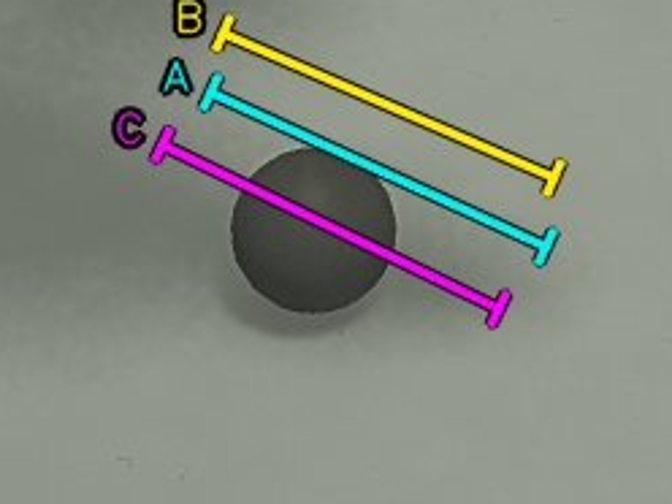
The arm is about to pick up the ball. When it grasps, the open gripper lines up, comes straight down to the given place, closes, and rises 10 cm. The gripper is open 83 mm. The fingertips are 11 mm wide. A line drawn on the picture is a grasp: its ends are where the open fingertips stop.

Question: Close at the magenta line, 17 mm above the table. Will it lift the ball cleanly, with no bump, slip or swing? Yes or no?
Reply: Yes
